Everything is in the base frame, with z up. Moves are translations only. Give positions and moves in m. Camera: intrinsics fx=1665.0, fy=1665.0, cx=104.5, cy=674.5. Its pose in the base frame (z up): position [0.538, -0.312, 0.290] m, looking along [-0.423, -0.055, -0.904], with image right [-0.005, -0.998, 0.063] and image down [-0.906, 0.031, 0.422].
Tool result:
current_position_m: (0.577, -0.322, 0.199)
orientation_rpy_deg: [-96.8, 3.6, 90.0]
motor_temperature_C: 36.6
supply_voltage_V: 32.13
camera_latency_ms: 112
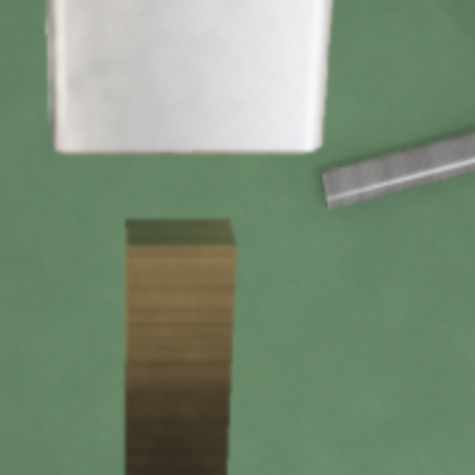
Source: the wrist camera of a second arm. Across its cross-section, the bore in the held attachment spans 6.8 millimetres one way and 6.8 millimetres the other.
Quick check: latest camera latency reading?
112 ms
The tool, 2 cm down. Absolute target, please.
(0.577, -0.322, 0.179)
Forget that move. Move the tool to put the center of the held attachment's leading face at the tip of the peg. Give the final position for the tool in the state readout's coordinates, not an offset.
(0.570, -0.322, 0.199)
